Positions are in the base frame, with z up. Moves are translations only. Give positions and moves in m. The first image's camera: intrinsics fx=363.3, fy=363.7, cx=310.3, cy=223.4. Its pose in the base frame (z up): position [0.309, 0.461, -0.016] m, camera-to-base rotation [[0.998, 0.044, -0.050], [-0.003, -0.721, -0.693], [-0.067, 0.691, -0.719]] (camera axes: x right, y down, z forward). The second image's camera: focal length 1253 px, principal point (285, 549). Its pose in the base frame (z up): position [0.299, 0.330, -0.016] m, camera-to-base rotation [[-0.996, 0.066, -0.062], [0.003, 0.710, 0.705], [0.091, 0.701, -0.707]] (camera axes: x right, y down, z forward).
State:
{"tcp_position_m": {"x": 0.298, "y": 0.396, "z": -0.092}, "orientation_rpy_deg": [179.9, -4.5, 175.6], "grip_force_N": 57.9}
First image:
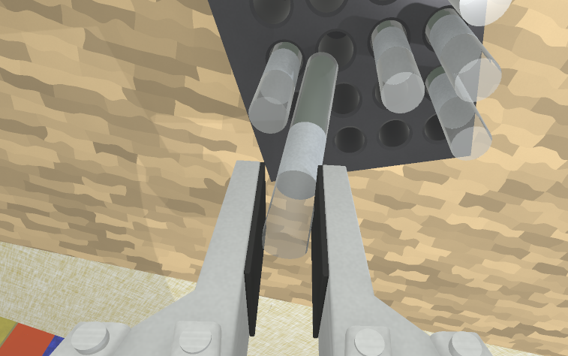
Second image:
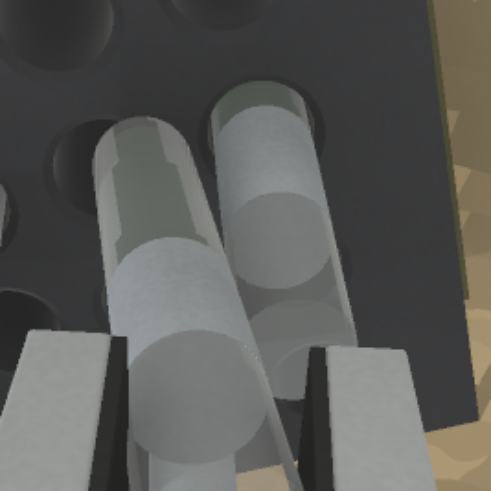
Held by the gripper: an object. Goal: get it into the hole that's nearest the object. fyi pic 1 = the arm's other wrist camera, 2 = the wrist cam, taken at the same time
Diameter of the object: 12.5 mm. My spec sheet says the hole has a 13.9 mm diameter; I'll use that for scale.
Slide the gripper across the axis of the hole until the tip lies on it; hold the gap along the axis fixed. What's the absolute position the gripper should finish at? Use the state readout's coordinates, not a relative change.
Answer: {"x": 0.303, "y": 0.400, "z": -0.092}
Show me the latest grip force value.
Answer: 57.9 N
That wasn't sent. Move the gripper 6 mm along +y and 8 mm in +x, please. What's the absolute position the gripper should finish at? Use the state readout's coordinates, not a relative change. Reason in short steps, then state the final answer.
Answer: Now at {"x": 0.298, "y": 0.396, "z": -0.092}
Move by {"x": 0.008, "y": 0.006, "z": 0.000}
x: 0.298 + 0.008 = 0.306
y: 0.396 + 0.006 = 0.402
z: -0.092 + 0.000 = -0.092
Final answer: {"x": 0.306, "y": 0.402, "z": -0.092}
